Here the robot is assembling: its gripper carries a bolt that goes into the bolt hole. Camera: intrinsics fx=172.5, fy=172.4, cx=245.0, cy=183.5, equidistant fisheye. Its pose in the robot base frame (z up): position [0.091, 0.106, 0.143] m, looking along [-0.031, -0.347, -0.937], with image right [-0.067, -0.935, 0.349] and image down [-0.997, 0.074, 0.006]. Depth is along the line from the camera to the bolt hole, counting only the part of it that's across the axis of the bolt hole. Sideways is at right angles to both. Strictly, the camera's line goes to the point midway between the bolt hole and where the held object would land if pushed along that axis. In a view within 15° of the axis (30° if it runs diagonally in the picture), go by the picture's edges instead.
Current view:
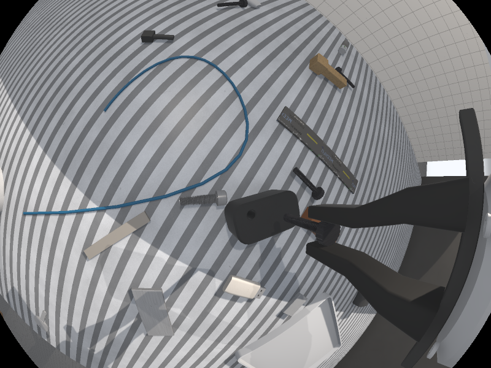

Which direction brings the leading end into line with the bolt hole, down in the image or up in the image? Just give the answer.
Down

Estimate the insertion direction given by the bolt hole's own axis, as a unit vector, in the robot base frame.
[0.00, 0.00, -1.00]

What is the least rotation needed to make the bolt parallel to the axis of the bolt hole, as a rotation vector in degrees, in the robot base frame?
[0, 1, 0]

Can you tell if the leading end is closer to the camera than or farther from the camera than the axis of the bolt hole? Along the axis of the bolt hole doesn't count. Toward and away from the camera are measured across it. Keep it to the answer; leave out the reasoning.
Farther

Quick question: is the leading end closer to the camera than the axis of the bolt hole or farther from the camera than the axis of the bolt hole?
Farther

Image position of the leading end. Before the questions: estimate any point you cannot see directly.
(286, 217)

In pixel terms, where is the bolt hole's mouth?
(251, 214)

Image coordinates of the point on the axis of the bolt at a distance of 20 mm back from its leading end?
(304, 223)

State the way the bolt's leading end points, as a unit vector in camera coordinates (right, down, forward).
[-0.35, -0.03, 0.94]

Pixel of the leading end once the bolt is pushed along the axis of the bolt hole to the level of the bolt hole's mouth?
(274, 213)

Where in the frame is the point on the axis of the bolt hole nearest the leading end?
(261, 219)
